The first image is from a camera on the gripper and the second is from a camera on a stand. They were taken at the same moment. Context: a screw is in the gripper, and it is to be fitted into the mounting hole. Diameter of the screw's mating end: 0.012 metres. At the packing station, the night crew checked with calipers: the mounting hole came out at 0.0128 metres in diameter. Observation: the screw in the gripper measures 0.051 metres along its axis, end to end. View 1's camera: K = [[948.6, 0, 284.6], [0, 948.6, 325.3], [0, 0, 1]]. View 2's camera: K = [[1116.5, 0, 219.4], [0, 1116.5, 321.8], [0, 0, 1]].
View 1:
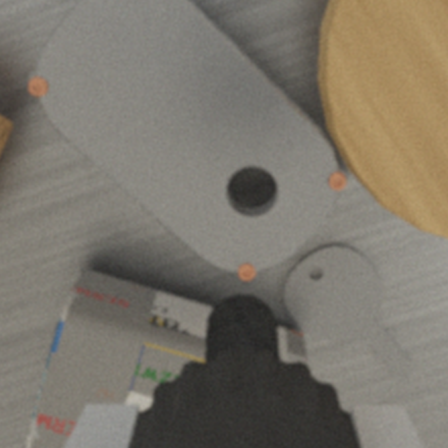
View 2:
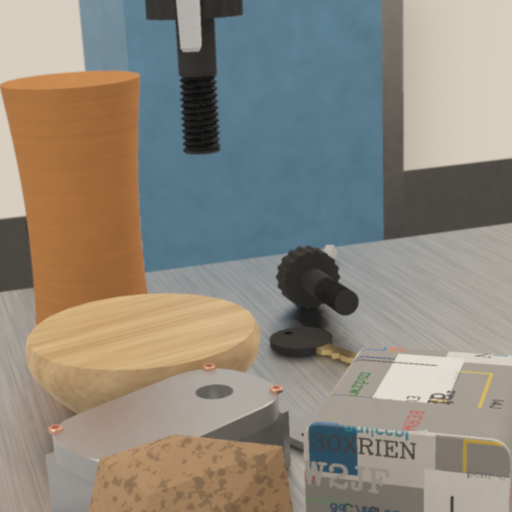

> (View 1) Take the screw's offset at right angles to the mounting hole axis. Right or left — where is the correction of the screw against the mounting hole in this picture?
Right
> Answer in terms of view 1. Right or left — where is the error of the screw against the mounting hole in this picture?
Left
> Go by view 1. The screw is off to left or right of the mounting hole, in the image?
Left
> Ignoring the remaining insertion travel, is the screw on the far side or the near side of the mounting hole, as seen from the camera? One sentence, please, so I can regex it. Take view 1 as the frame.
It is on the far side.
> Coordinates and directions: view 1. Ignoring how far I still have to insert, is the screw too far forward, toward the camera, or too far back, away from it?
It's too far back.
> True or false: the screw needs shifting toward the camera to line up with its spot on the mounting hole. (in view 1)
True
